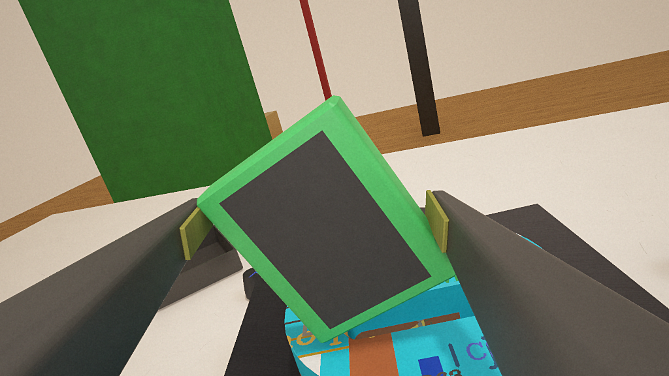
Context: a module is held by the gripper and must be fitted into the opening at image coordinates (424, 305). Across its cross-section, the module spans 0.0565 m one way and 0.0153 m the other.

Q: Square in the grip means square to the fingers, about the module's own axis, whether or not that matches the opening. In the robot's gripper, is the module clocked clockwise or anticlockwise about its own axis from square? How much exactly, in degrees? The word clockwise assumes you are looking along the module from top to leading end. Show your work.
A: Across its leading end, its midline runs from (326,330) to (452,265)
Square in the fingers, that would run from (326,336) to (450,261)
So it's rolled about 6° clockwise
=> clockwise, 6 degrees
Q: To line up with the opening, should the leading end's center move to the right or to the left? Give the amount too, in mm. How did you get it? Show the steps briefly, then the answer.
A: Leading end at (386,299), opening at (424,305)
Gap along the axis ≈ 11.5 mm
Pushed straight in, it lands at (392,325)
Its miss has a component of 35.5 px to the left
Scale that way ≈ 2.68 px/mm
Offset = 35.5 / 2.68 = 13.2 mm
=> right, 13.2 mm
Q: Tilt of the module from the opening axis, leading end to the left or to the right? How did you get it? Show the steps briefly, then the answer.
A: Leading end at (386,299)
50 mm back along its center line: (301,194)
If it were straight, that would be at (354,171)
The difference has a component of 57.5 px to the left
At about 3.07 px/mm, that's 57.5 / 3.07 = 18.7 mm
Its top leans asin(18.7 / 50) = 22° that way, so its leading end points to the right
=> right
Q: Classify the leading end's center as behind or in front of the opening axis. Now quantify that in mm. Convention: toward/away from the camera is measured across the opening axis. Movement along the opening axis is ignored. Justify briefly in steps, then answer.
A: Leading end at (386,299), opening at (424,305)
Gap along the axis ≈ 11.5 mm
Pushed straight in, it lands at (392,325)
Its miss has a component of 13.5 px toward the viewer
Scale that way ≈ 1.75 px/mm
Offset = 13.5 / 1.75 = 7.7 mm
=> in front, 7.7 mm
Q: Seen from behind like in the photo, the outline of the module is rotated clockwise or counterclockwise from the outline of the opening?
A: clockwise
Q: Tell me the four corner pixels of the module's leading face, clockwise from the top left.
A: (328,319), (449,255), (455,275), (325,342)
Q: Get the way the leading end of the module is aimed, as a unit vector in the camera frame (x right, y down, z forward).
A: [0.59, 0.76, 0.26]
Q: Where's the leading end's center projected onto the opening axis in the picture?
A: (419,280)
